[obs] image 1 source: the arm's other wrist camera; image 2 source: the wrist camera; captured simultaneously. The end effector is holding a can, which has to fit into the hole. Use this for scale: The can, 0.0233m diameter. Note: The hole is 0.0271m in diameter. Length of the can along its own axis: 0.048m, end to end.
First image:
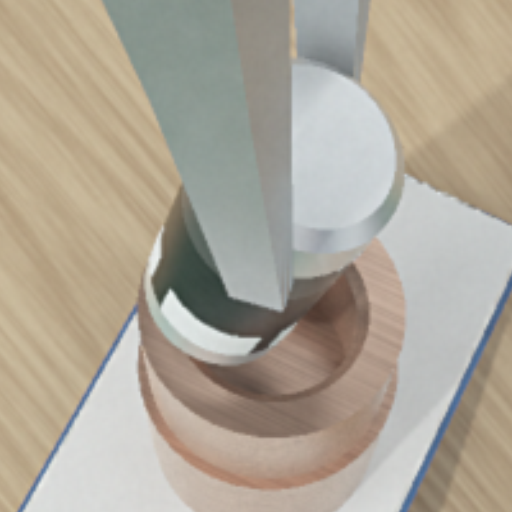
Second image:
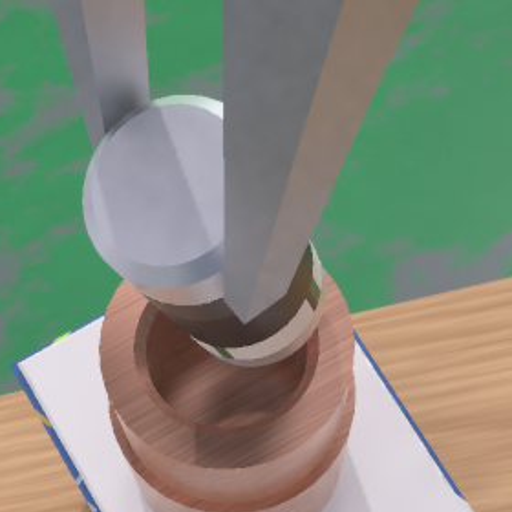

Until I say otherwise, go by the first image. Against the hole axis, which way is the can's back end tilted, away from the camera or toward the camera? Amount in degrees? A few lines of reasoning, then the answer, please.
Leading end at (218, 294)
30 mm back along its center line: (271, 213)
If it were straight, that would be at (214, 190)
The difference has a component of 17.2 px toward the camera
At about 7.15 px/mm, that's 17.2 / 7.15 = 2.4 mm
Its back end leans asin(2.4 / 30) = 5° that way, so its leading end points away from the camera
Final answer: 5 deg toward
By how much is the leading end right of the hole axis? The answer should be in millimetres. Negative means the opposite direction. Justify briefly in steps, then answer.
Leading end at (218, 294), hole at (272, 309)
Gap along the axis ≈ 3.6 mm
Pushed straight in, it lands at (219, 304)
Its miss has a component of 53.9 px left
Scale that way ≈ 6.41 px/mm
Offset = 53.9 / 6.41 = 8.4 mm
Final answer: -8.4
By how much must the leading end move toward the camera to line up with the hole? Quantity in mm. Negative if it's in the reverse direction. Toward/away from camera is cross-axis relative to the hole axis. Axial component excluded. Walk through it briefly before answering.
The first image: leading end at (218, 294), hole at (272, 309)
The second image: leading end at (257, 298), hole at (226, 345)
Let g be the gap along the axis, d the offset away from the first image's camera, and s the offset to the right in the first image
s ≈ -8.4 mm
In the first image it looks 1.5 mm out along the axis: 0.42 g + 0.91 d + 0.05 s = 1.5
In the second image it looks 7.0 mm out along the axis: 0.39 g - 0.6 d - 0.7 s = 7.0
Solving: g = 3.6 mm, d = 0.5 mm
Final answer: 0.5
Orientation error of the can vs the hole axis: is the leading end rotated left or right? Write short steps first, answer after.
Leading end at (218, 294)
30 mm back along its center line: (271, 213)
If it were straight, that would be at (214, 190)
The difference has a component of 57.5 px right
At about 7.93 px/mm, that's 57.5 / 7.93 = 7.3 mm
Its back end leans asin(7.3 / 30) = 14° that way, so its leading end points left
Final answer: Left
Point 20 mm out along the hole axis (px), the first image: (277, 248)
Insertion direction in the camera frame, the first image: [-0.08, 0.22, 0.97]
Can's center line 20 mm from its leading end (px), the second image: (227, 259)
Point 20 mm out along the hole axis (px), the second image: (220, 292)
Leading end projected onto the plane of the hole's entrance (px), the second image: (257, 307)
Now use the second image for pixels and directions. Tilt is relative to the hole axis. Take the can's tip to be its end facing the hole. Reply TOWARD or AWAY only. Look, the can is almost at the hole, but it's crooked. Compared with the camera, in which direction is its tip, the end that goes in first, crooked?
AWAY
